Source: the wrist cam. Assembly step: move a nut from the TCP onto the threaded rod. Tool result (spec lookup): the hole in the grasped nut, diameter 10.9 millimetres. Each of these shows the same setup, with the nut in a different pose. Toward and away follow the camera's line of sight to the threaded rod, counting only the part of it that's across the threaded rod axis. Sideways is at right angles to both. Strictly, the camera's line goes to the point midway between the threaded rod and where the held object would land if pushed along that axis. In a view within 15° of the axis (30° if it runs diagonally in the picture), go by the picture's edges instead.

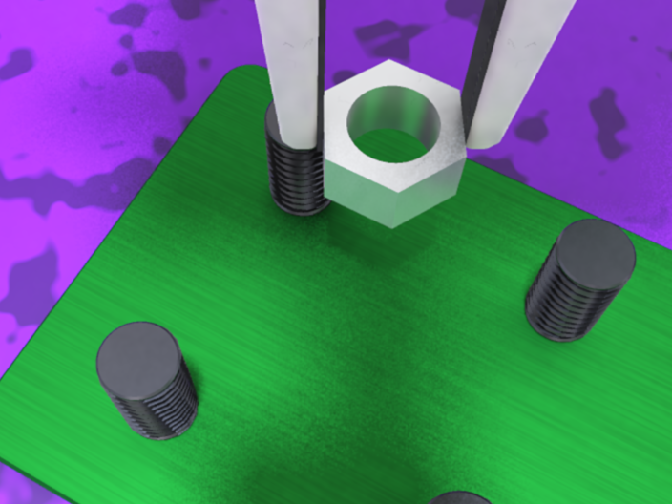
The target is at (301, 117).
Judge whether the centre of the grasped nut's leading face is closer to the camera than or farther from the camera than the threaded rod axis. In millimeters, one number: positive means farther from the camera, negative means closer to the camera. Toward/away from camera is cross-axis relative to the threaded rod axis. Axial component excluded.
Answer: -7.4
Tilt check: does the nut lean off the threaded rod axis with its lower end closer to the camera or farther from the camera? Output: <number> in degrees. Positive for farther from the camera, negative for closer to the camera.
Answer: 0

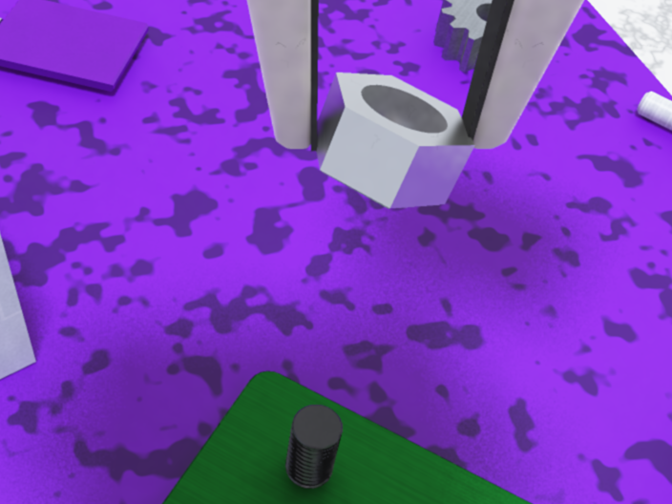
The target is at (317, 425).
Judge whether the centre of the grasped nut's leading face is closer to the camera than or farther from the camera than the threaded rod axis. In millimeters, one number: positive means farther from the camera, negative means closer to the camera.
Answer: -3.9
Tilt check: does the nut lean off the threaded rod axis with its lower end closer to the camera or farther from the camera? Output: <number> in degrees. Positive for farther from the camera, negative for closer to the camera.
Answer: -18

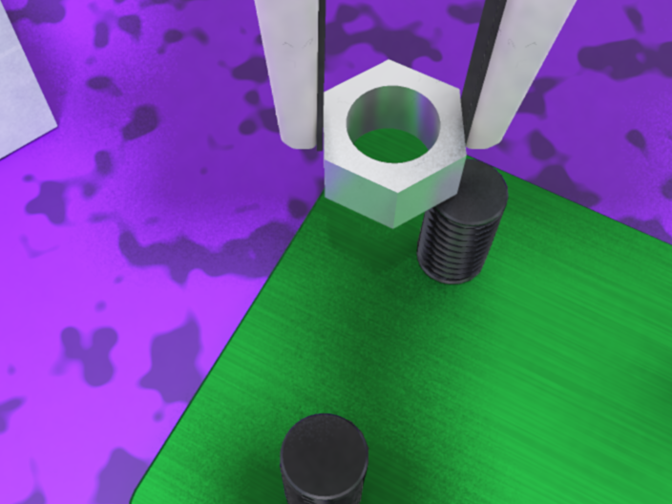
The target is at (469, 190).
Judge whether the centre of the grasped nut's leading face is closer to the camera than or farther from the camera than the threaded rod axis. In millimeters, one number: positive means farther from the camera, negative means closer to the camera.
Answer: 0.4
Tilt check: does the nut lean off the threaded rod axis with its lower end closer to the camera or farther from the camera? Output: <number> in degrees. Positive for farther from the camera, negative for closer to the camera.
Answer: 0

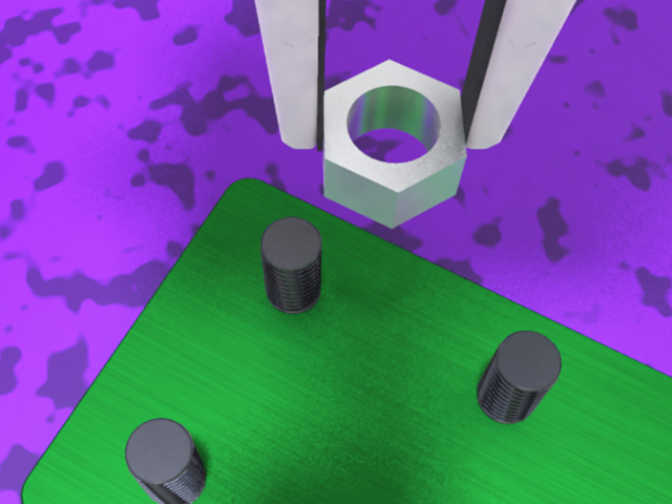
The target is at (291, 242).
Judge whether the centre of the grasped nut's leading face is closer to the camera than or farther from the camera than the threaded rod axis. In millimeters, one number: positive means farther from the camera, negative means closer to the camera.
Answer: -4.2
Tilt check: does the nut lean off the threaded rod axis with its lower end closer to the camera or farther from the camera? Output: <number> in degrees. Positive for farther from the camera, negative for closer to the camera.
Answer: 0

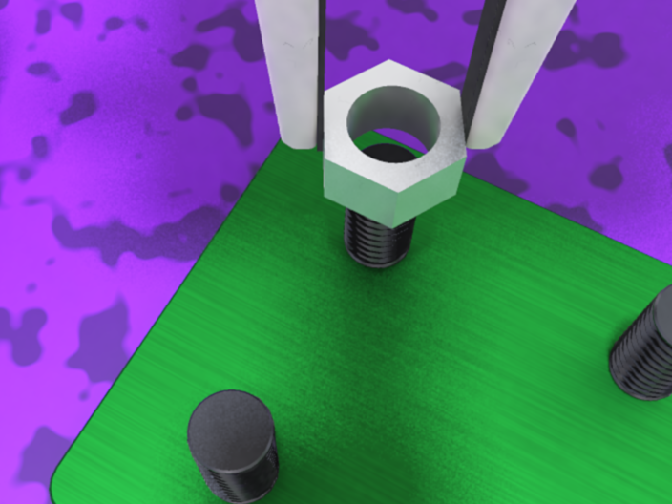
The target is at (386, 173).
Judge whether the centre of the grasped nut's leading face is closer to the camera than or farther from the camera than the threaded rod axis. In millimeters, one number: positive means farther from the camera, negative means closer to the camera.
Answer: 0.0
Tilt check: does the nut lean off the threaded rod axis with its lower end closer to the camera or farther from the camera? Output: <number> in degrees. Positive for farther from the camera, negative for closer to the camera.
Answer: 0

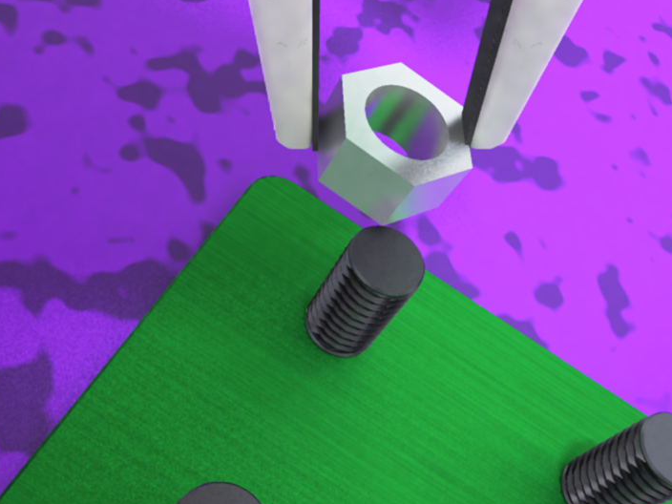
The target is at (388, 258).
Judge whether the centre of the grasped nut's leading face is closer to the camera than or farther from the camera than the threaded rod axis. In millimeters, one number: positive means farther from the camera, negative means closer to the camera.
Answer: 10.7
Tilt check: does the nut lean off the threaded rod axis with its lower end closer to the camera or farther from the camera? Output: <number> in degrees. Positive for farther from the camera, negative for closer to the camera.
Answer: -2

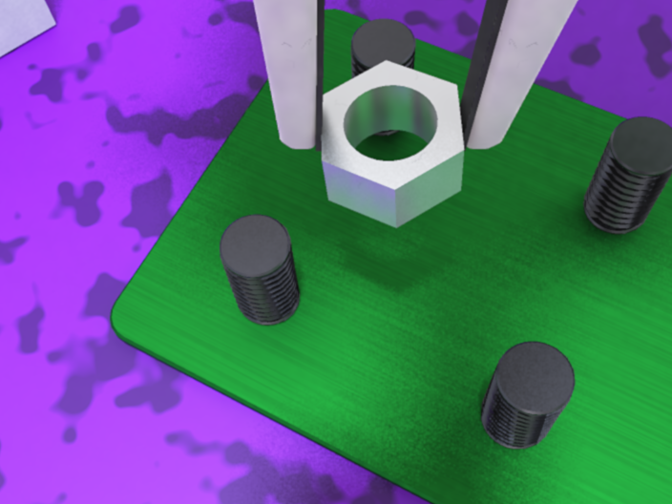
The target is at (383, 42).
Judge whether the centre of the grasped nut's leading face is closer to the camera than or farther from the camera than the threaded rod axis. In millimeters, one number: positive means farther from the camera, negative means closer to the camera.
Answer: -28.8
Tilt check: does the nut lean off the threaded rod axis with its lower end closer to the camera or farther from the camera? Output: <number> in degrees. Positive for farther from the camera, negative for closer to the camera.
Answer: -2

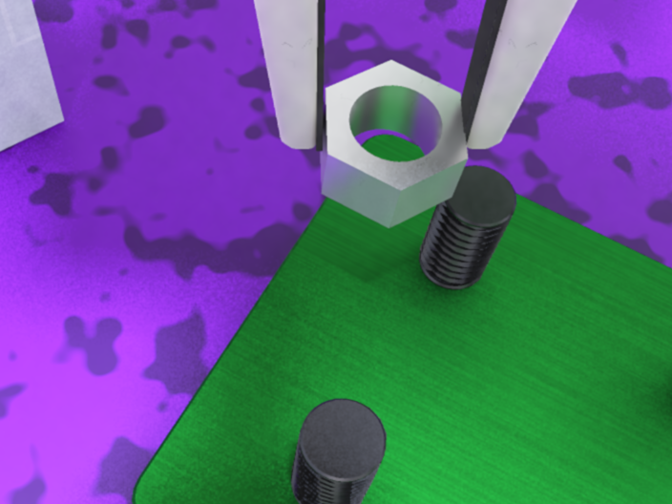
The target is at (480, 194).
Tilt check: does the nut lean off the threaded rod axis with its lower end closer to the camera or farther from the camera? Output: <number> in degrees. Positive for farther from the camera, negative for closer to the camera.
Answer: 2
